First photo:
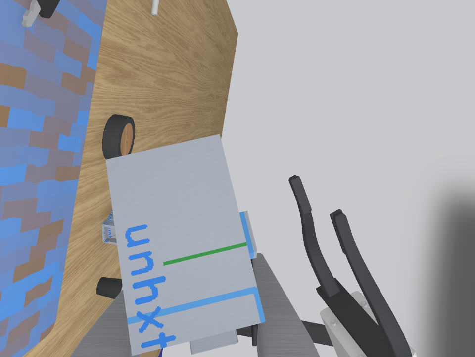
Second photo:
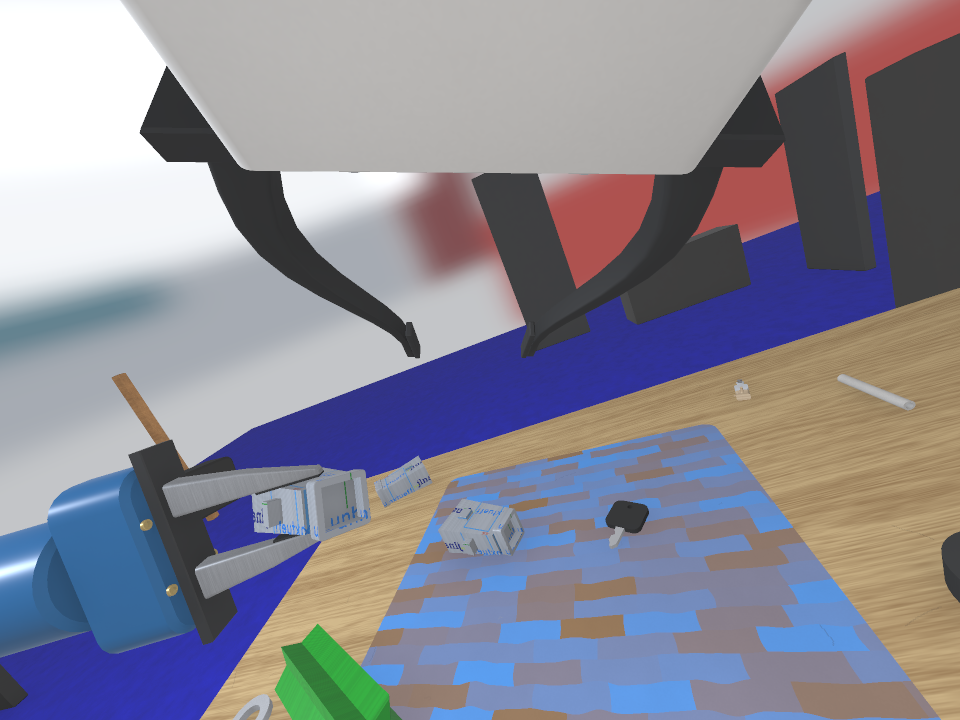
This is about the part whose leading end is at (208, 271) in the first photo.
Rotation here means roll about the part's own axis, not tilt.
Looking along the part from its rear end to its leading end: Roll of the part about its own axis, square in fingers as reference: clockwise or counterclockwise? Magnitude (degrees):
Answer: counterclockwise, 14°
